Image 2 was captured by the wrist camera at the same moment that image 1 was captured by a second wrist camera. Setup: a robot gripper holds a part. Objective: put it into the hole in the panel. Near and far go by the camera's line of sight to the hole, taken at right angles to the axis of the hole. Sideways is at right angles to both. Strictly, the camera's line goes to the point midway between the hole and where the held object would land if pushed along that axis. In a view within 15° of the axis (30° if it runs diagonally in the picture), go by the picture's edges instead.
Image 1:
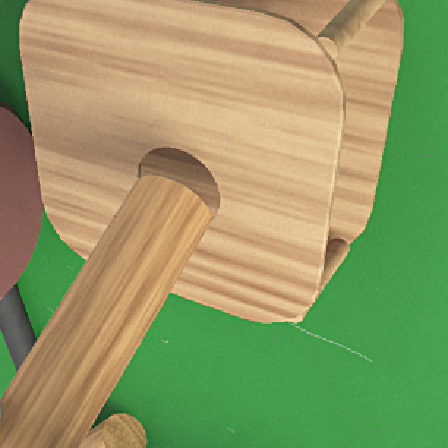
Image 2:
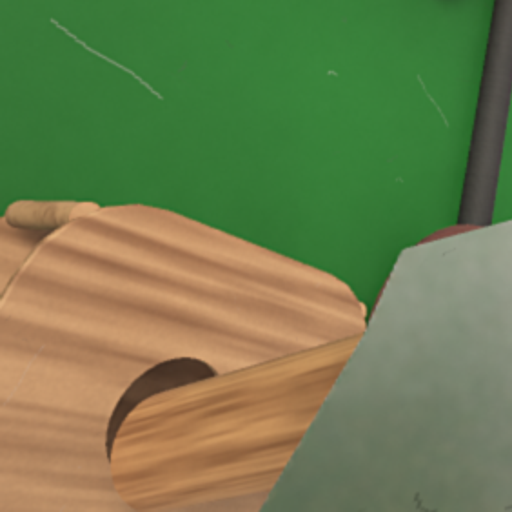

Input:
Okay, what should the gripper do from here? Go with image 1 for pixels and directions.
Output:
Swing the part's rear end 10° to the left and 15° toward the viewer, pivoting on its tip. Shift the part 1.3 mm to the left and 5.2 mm away from the viewer. Then guide it straight in.
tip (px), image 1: [172, 203]
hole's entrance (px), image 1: [177, 188]
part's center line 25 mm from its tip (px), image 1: [113, 301]
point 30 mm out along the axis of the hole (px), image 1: [102, 270]
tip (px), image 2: [166, 450]
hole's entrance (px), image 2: [169, 419]
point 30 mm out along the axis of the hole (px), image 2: [273, 454]
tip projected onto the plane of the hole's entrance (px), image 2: [138, 439]
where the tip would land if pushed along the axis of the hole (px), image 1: [194, 179]
